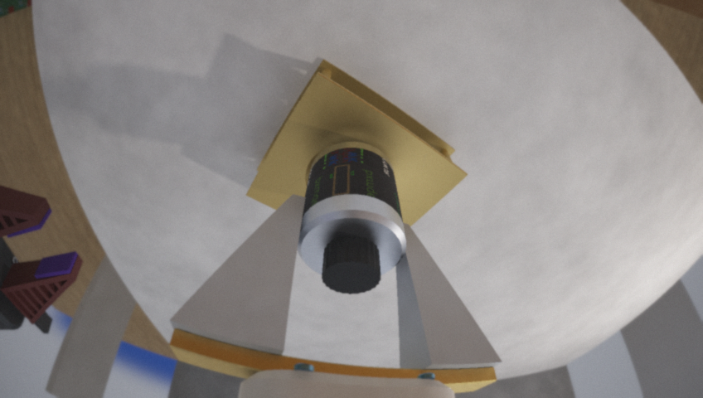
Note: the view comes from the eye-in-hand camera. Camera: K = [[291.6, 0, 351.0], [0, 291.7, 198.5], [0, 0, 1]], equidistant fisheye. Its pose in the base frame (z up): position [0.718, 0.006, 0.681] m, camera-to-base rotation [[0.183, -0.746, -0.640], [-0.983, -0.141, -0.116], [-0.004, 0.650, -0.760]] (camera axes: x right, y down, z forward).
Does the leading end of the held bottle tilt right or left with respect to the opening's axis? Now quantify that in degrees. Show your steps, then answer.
Leading end at [351, 176]
50 mm back along its center line: [351, 250]
If it were straight, that would be at [351, 250]
The difference has a component of 0.0 px left
At about 2.51 px/mm, that's 0.0 / 2.51 = 0.0 mm
Its back end leans asin(0.0 / 50) = 0° that way
Answer: 0°

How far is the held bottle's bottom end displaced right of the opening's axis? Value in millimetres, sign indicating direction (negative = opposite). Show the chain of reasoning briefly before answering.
Leading end at [351, 176], opening at [349, 180]
Gap along the axis ≈ 0.1 mm
Pushed straight in, it lands at [351, 175]
Its miss has a component of 1.8 px right
Scale that way ≈ 1.89 px/mm
Offset = 1.8 / 1.89 = 1.0 mm
Answer: +1.0

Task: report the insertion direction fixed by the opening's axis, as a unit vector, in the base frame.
[0.00, 0.00, -1.00]

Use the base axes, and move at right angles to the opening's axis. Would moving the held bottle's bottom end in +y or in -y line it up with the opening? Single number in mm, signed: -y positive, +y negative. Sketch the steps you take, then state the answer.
Move right ≈ -1.0 mm, along [0.17, -0.98, 0.00]
Move away from the camera ≈ 3.2 mm, along [-0.98, -0.17, 0.00]
y: -1.0 × -0.98 + 3.2 × -0.17 = 0.4 mm
Answer: -0.4

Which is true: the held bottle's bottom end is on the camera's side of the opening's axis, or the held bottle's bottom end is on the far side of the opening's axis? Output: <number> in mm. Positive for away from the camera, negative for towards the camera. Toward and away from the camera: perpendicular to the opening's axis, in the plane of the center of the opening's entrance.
-3.2

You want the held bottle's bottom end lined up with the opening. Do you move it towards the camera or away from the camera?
away

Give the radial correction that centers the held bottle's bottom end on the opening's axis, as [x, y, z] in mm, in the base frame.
[-3.3, 0.4, 0.0]

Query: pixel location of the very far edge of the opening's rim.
[349, 213]

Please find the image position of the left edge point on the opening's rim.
[305, 180]

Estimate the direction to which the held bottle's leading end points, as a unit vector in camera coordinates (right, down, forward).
[0.00, -0.65, 0.76]

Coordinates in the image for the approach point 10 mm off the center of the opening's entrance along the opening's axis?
[349, 192]
